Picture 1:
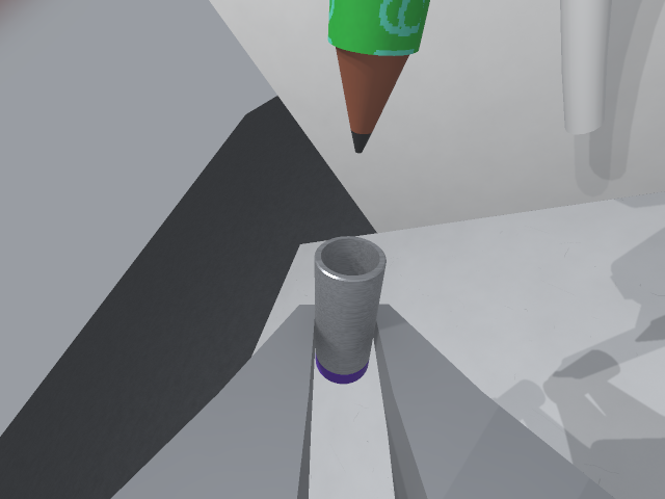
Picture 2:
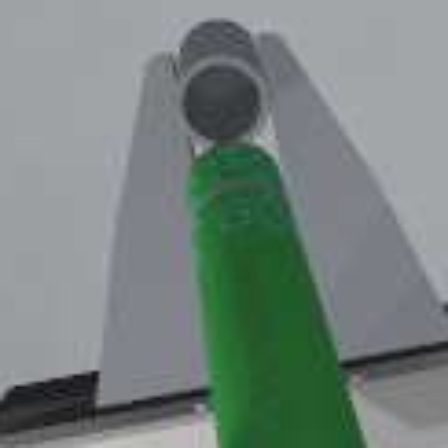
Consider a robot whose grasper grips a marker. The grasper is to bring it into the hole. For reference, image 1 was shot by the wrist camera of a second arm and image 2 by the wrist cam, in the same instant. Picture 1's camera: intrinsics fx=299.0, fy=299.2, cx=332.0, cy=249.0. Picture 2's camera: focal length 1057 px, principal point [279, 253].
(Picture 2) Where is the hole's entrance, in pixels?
[221, 103]

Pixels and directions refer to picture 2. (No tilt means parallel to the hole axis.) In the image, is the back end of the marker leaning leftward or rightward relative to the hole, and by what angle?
Rightward, 3.6°

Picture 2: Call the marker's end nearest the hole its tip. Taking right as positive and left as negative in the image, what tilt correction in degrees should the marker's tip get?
3.6°

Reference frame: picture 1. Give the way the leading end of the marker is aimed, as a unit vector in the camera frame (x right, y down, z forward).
[-0.06, 0.70, 0.71]

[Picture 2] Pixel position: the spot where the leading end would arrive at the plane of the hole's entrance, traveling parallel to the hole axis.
[221, 103]

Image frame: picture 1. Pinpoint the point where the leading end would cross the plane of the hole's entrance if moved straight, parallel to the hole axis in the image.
[350, 255]

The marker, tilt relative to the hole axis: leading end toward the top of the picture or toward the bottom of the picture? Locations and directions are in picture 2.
Up

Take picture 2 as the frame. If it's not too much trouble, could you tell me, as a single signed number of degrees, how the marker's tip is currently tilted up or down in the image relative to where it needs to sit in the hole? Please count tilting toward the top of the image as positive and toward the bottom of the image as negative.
+7.8°

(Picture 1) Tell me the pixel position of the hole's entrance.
[350, 255]

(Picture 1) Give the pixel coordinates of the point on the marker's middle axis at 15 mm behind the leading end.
[370, 67]

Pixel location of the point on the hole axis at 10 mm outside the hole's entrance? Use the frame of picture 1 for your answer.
[353, 222]

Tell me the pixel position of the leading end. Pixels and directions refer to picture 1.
[358, 151]

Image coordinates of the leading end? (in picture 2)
[224, 139]

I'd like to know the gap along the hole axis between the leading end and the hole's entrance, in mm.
26.8 mm

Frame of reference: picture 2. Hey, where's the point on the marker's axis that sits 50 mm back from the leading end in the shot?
[256, 291]

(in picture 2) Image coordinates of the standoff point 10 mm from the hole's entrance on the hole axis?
[222, 115]

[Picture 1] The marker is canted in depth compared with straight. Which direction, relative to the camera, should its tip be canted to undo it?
Toward the camera

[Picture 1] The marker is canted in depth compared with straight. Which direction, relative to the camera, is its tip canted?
Away from the camera
